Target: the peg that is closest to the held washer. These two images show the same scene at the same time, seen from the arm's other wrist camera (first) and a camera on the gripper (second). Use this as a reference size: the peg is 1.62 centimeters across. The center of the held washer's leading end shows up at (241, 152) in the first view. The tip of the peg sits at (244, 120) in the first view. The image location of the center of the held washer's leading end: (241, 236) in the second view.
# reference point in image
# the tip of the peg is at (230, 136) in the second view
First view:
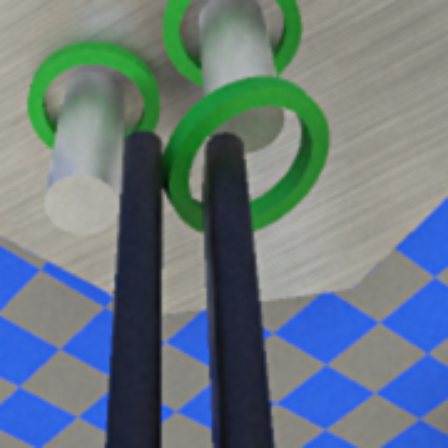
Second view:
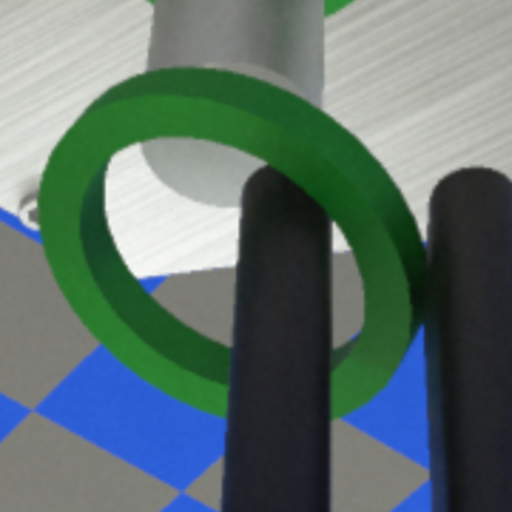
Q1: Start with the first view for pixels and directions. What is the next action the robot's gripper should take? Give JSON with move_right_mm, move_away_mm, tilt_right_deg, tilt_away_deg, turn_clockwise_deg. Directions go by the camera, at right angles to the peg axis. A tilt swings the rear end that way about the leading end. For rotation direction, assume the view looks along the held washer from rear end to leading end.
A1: {"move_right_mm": 1.3, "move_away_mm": 0.9, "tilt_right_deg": -21, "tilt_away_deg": -5, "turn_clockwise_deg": 0}
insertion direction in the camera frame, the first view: [0.00, -0.53, 0.85]
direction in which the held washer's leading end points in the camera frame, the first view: [-0.37, -0.51, 0.78]
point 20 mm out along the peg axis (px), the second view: (219, 287)
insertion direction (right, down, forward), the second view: [0.00, -0.61, 0.79]
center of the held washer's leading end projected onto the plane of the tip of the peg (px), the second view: (247, 143)
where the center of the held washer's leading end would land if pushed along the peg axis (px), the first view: (237, 117)
